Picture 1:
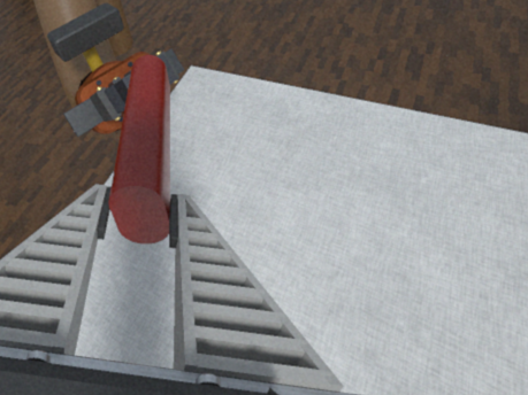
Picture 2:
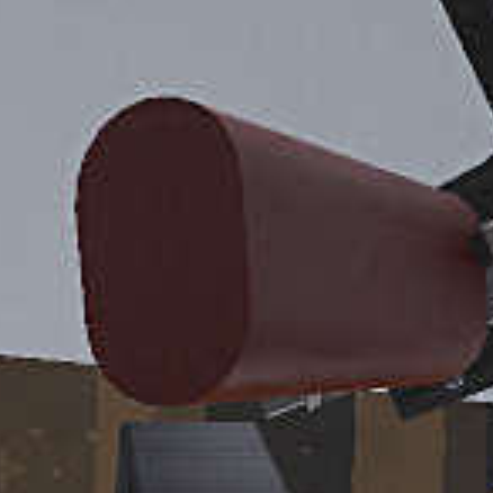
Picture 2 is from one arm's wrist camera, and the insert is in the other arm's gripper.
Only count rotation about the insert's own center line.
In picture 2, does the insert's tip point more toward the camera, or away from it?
toward

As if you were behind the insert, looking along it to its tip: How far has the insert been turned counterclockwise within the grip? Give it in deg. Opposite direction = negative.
16
